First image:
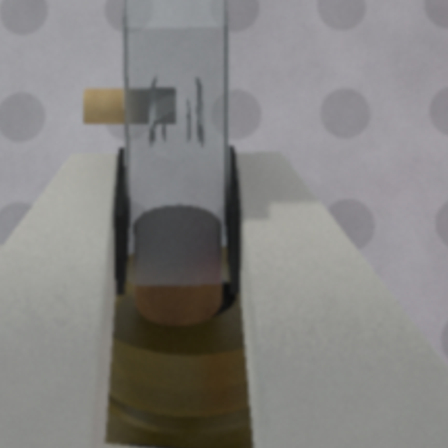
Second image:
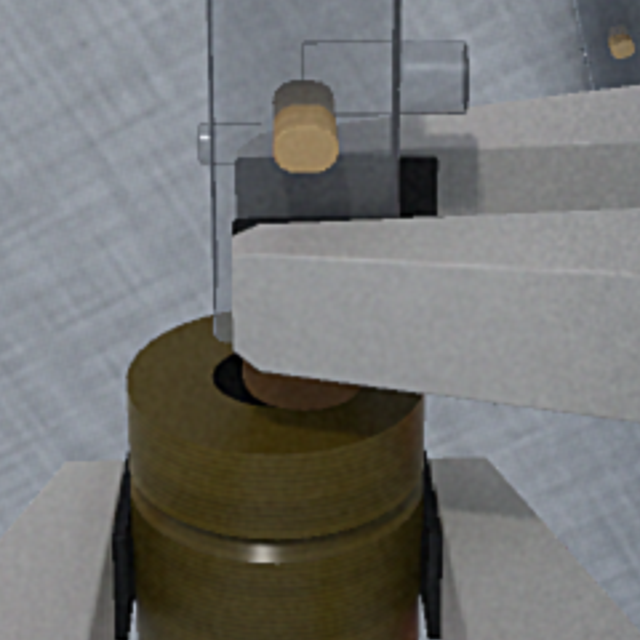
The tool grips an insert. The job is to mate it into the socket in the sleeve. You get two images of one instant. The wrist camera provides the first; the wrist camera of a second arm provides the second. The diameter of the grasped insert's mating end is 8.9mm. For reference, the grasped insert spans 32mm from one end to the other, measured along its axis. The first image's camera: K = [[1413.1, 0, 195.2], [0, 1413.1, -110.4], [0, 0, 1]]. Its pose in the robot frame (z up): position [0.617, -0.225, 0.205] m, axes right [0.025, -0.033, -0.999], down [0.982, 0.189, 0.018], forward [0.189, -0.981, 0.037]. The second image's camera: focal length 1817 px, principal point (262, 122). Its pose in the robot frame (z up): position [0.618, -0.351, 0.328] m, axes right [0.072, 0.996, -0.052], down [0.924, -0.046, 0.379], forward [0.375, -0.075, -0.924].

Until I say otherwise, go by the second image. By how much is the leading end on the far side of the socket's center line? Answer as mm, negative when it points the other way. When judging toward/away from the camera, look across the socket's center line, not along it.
-1

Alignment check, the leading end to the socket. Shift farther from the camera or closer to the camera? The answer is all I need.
Farther
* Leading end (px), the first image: (178, 303)
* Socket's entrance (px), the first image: (191, 295)
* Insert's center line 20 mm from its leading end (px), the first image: (176, 121)
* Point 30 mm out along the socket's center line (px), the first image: (190, 20)
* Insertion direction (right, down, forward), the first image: [0.00, 0.97, 0.25]
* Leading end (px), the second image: (304, 380)
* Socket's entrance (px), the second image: (275, 375)
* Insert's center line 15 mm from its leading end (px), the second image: (303, 190)
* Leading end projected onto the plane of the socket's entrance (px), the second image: (304, 384)
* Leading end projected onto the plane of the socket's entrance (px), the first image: (178, 306)

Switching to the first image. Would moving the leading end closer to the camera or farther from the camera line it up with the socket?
Farther

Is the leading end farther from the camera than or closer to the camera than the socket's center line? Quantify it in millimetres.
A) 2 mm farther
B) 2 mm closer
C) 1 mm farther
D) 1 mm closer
B
